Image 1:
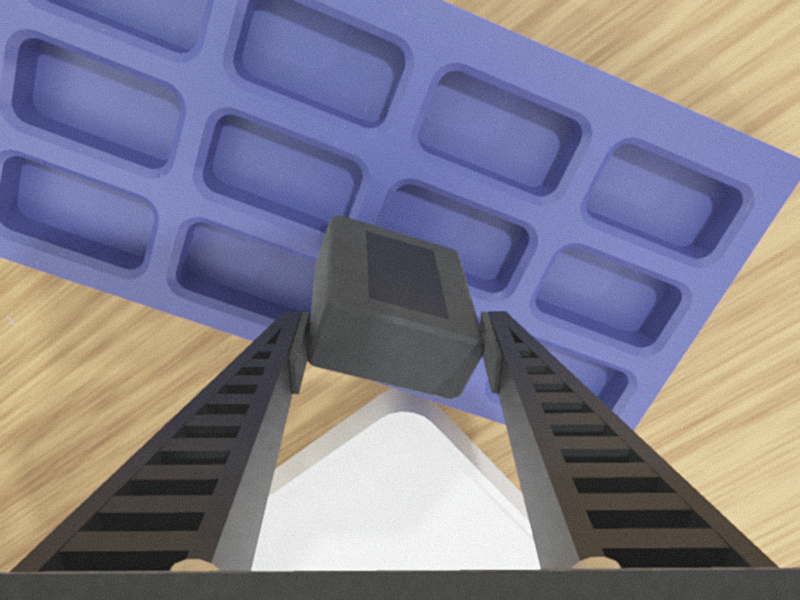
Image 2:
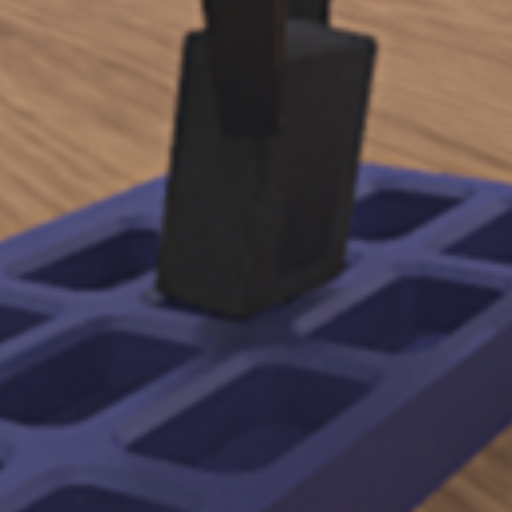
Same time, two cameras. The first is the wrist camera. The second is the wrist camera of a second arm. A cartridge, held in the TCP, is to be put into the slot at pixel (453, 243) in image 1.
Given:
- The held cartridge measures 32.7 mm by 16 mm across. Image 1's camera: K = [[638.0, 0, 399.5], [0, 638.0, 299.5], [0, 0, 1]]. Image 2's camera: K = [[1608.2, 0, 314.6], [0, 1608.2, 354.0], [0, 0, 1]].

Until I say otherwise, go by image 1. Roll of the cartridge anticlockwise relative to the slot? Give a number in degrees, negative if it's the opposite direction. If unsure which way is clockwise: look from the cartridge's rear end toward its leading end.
+2
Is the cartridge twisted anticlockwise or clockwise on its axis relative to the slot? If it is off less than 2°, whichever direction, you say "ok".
ok
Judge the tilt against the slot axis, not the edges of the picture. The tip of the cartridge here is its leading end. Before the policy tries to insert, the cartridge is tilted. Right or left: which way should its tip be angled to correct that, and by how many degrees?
Right, 2 degrees
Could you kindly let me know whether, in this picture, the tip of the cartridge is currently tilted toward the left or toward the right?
The tip is tilted toward the left.
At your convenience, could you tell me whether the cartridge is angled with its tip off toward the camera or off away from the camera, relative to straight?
Toward
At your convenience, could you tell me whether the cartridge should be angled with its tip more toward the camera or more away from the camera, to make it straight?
Away
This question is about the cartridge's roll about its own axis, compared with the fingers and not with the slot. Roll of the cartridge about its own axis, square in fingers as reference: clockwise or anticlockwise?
Clockwise
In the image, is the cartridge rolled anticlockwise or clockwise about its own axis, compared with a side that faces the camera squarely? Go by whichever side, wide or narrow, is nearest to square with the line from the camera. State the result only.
Clockwise
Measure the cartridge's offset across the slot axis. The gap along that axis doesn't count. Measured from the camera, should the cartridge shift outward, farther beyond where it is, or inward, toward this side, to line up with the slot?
Inward
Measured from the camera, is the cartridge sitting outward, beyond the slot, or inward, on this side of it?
Outward
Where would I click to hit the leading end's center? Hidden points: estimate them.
[387, 258]
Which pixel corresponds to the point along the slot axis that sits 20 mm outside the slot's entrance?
[461, 274]
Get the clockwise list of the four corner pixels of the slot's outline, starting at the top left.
[399, 180], [536, 233], [502, 300], [371, 252]
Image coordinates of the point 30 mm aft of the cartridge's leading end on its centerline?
[394, 331]
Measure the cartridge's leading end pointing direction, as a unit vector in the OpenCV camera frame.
[-0.07, -0.55, 0.84]
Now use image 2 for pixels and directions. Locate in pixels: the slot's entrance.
[255, 276]
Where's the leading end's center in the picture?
[251, 286]
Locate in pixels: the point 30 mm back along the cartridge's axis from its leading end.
[278, 90]
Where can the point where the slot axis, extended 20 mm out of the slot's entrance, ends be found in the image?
[252, 155]
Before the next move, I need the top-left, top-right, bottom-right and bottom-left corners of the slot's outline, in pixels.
[140, 299], [263, 237], [361, 254], [245, 320]
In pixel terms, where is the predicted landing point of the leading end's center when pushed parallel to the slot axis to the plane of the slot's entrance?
[252, 311]
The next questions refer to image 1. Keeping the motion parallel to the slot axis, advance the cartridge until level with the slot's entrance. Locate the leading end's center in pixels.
[387, 253]
